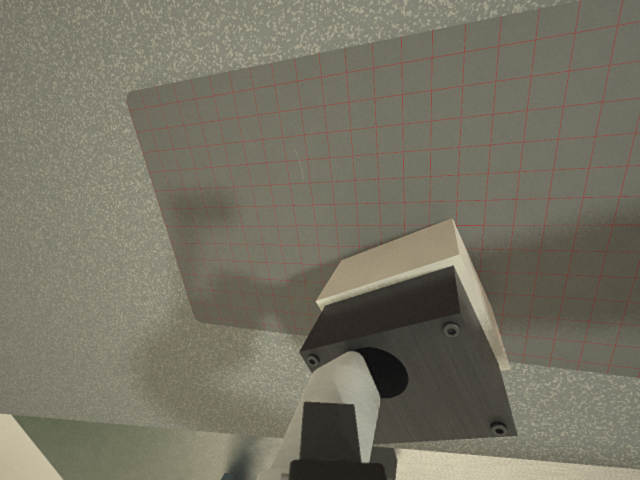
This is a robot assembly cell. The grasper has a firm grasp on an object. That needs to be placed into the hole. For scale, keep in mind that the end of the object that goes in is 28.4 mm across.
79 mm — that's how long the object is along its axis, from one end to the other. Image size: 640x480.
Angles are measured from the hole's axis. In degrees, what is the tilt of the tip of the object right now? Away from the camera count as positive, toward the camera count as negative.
-4°
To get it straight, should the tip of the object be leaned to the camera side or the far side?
Lean it 4° to the far side.
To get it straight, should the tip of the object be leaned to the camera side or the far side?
Lean it 4° to the far side.
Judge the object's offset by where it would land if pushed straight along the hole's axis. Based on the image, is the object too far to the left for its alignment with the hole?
Yes
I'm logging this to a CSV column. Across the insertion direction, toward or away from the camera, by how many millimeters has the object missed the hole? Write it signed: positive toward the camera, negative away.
5.8
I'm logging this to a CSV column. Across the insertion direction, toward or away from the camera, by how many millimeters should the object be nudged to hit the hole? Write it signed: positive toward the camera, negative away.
-5.8
